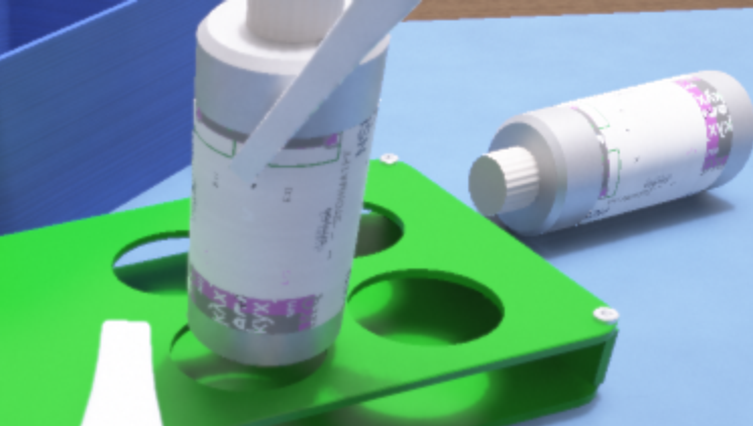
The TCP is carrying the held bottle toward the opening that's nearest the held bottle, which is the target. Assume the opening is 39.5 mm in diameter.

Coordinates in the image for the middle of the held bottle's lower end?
(263, 322)

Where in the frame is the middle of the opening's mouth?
(247, 346)

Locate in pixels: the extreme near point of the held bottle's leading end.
(261, 366)

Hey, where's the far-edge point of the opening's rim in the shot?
(249, 306)

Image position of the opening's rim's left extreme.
(170, 346)

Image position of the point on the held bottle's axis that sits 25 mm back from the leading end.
(271, 236)

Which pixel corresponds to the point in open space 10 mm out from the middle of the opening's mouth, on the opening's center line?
(248, 312)

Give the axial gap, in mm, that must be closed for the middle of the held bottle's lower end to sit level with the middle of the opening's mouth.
6.0 mm

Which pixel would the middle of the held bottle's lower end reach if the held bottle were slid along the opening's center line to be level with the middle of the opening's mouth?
(262, 343)

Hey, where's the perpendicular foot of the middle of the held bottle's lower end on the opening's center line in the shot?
(248, 326)

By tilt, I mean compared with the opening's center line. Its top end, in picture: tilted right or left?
right

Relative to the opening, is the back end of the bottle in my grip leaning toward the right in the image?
Yes

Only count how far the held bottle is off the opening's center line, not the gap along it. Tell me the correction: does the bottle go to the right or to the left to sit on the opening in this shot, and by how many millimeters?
To the left, 3.6 millimeters

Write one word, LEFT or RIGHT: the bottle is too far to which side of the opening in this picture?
RIGHT

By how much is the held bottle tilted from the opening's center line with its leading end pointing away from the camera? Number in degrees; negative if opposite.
5.7

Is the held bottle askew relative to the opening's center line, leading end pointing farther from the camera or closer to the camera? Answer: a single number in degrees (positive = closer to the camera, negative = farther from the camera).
-5.7

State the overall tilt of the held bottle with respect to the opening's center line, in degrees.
6.3
